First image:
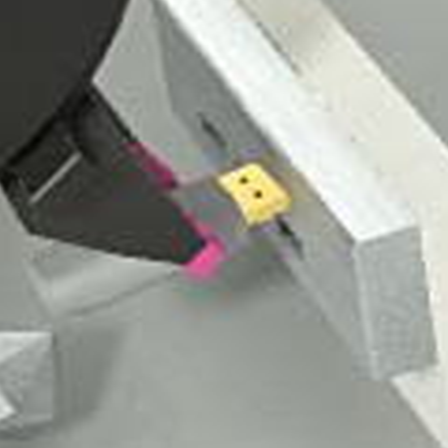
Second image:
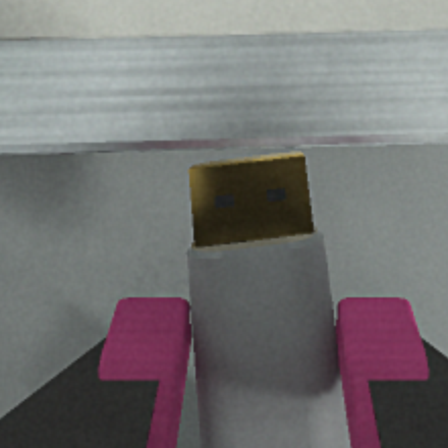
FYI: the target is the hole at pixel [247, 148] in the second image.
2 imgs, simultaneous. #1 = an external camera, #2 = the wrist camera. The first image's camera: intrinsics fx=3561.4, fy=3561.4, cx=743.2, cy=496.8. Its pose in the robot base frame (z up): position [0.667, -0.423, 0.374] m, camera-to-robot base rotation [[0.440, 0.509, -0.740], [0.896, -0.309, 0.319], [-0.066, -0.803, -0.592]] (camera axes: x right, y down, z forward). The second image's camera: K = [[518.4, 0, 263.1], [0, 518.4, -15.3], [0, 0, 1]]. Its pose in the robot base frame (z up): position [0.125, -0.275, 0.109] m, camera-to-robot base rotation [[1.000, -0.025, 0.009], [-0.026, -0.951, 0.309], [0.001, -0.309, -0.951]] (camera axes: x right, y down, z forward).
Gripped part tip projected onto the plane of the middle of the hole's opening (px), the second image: (246, 147)
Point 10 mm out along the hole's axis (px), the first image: (238, 252)
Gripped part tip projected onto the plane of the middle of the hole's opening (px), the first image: (281, 186)
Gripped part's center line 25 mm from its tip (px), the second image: (270, 388)
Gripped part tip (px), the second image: (247, 158)
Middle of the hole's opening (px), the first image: (289, 237)
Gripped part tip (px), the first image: (274, 188)
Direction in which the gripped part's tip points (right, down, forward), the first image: [0.85, -0.42, 0.33]
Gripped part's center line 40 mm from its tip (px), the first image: (74, 276)
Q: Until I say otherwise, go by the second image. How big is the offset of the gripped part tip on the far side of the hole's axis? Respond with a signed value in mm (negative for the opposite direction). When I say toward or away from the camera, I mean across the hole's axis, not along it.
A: -11.0
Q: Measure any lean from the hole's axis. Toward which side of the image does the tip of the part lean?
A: Left
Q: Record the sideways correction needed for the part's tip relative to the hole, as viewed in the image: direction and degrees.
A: Right, 5°
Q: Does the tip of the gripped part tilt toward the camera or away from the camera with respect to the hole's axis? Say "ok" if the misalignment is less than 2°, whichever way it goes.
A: Toward
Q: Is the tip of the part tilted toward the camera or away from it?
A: toward
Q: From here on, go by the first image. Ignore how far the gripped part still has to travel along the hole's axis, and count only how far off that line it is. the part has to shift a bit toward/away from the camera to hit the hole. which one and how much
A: away, 6.0 mm
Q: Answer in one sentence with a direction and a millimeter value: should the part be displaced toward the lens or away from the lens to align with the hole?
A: It should be displaced 6.0 mm away from the lens.
